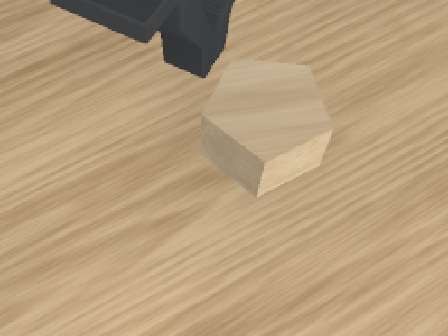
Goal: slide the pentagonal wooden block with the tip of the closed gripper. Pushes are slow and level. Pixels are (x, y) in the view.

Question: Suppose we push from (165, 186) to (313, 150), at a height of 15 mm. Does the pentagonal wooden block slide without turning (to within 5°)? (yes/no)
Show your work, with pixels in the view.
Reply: In the view, it goes mostly right.
The center of mass is at (263, 124). Projected to the push's height, it's at (265, 115).
The push's line passes below the center of mass.
Pushing right, below the center of mass, turns it counterclockwise.
Answer: no
